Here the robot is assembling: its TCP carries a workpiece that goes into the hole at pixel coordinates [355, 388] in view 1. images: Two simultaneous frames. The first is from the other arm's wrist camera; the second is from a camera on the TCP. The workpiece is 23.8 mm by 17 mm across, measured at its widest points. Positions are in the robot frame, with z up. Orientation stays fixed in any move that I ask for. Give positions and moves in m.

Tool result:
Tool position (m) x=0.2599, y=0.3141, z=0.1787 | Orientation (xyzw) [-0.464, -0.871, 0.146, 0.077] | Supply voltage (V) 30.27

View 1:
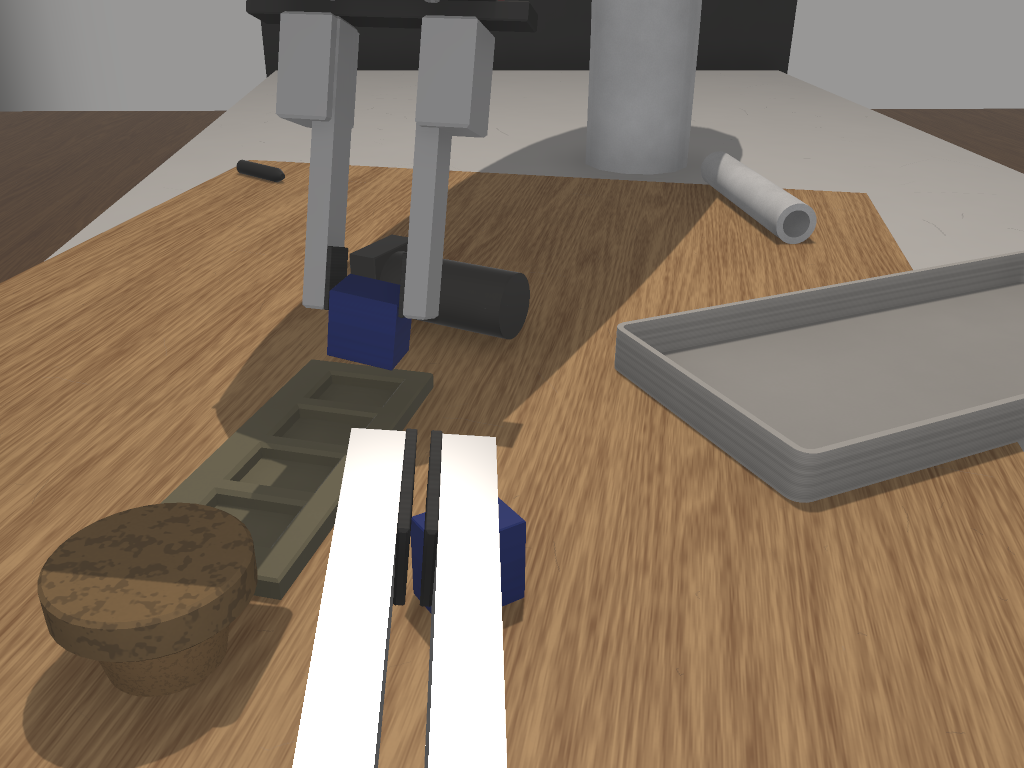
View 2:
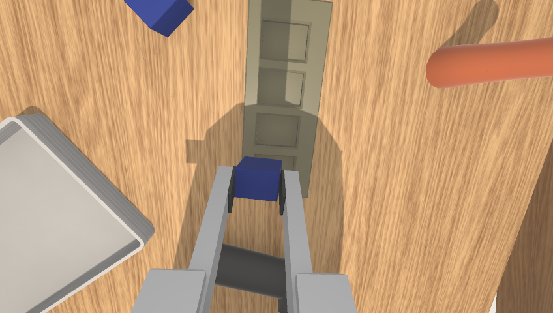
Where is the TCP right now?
x=0.2599, y=0.3141, z=0.1787
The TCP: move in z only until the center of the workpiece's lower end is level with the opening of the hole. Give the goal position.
x=0.2599, y=0.3141, z=0.1614
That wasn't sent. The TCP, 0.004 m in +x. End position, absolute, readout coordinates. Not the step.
x=0.2639, y=0.3141, z=0.1787
